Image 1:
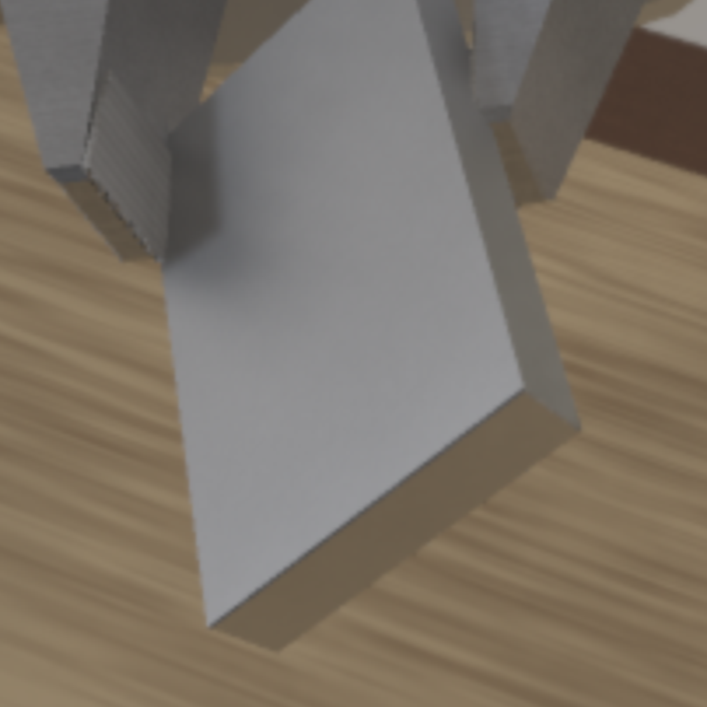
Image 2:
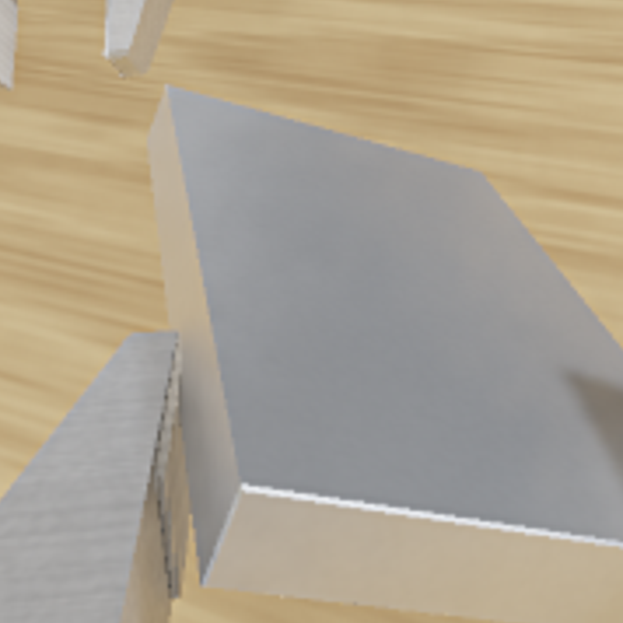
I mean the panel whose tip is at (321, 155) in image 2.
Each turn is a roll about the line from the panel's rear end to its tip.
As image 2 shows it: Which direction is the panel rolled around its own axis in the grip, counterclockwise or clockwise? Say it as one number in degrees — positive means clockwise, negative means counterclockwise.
24
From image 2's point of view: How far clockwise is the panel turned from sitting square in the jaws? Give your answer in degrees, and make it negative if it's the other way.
24
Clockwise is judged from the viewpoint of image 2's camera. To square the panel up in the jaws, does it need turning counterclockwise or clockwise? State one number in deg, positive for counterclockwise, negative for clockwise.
24
